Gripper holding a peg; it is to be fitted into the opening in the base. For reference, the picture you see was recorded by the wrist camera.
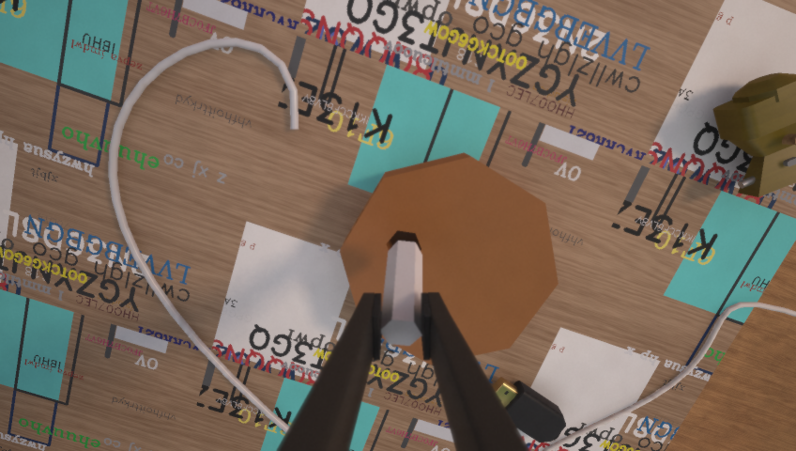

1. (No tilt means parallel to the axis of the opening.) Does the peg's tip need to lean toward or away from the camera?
It needs to lean away from the camera.

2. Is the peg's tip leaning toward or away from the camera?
It's leaning toward the camera.

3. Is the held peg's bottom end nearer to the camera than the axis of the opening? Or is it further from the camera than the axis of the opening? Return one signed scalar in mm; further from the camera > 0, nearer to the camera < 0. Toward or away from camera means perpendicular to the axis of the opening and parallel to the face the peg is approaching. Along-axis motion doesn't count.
-3.1

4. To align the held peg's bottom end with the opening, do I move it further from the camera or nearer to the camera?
Further

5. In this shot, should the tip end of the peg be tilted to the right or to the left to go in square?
It should be tilted to the left.

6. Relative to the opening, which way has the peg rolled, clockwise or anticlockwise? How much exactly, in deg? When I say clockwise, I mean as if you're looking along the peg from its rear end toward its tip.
Anticlockwise, 3°
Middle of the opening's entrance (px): [403, 246]
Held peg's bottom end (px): [405, 253]
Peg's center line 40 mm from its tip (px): [401, 325]
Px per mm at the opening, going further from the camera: 2.0
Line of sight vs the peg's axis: 40°
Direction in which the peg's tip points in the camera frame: [0.05, -0.59, 0.81]
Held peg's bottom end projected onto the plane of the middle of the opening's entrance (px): [404, 240]
